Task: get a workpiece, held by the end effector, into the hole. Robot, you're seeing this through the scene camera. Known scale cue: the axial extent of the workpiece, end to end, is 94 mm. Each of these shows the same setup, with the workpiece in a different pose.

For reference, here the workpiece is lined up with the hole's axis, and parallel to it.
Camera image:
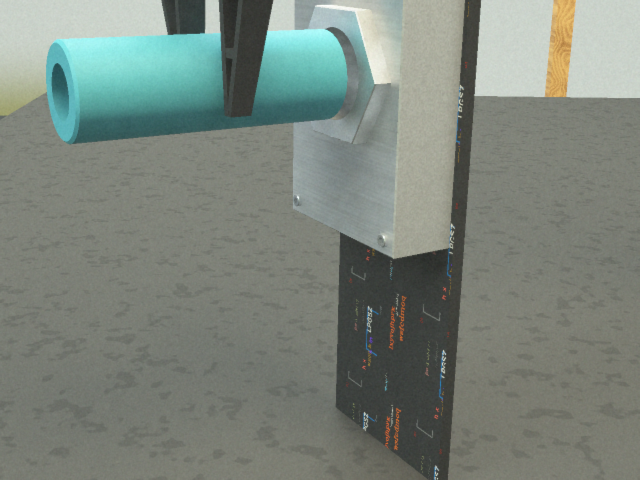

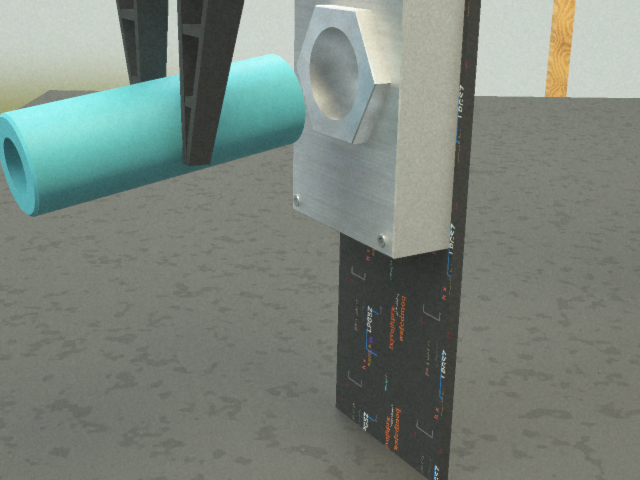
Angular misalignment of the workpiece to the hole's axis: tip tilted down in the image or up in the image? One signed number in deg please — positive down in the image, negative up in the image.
-8.0

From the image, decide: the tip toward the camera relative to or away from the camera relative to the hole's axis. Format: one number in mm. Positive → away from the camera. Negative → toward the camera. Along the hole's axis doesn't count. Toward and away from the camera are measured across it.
1

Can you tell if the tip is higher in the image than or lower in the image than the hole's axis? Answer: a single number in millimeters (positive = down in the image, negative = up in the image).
8

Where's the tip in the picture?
(279, 99)

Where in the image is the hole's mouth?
(333, 74)

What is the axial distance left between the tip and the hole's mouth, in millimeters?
22 mm

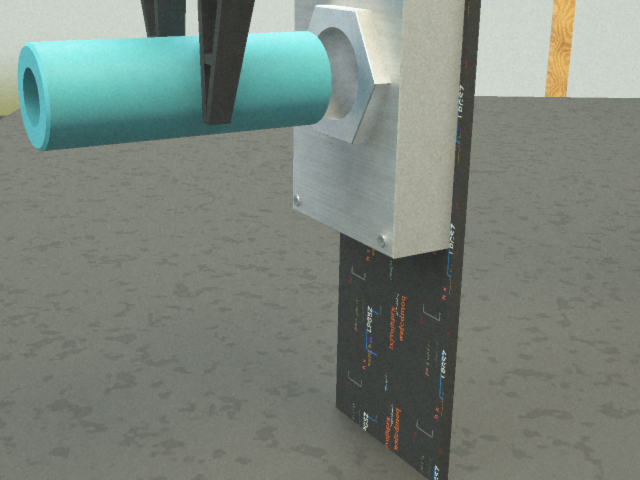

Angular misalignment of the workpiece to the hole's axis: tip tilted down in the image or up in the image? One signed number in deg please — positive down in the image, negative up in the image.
0.0

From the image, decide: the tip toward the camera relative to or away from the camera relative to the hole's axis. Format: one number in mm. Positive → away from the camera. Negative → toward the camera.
-6

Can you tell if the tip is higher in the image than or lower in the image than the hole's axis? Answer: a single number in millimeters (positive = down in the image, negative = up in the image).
1

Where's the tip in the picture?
(307, 78)

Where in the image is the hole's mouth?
(333, 74)

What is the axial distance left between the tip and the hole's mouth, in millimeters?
15 mm

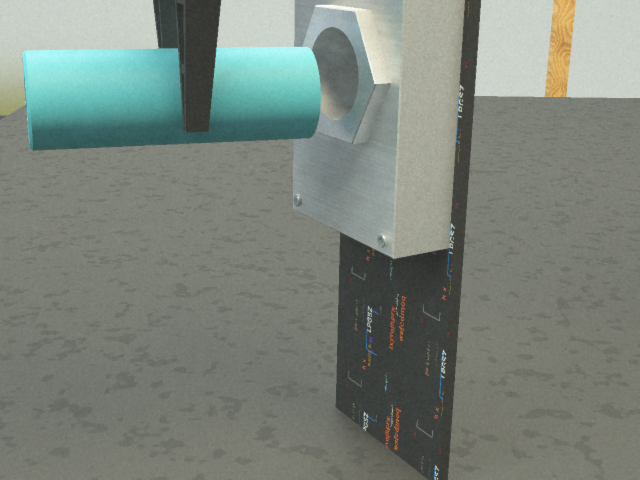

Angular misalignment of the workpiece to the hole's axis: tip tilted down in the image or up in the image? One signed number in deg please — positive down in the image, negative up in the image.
2.5

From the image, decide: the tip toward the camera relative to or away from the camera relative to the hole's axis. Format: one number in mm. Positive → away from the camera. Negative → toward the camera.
-2

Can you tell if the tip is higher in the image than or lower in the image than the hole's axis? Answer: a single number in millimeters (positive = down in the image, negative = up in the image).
6

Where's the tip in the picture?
(306, 92)

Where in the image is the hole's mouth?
(333, 74)

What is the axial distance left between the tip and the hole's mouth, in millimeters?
13 mm

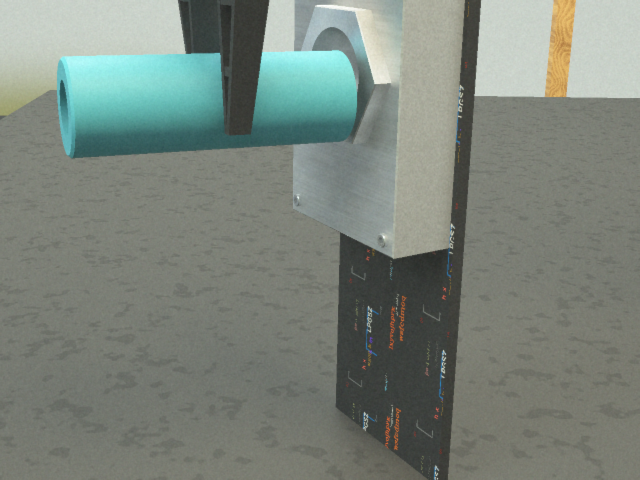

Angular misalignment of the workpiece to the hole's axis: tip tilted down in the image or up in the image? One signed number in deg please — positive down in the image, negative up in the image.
2.0

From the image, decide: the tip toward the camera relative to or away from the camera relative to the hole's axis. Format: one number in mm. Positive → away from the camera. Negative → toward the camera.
-6

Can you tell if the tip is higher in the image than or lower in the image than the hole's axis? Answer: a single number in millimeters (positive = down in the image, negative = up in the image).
8

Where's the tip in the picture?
(338, 96)

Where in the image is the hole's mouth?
(333, 74)

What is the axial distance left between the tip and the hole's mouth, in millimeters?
3 mm
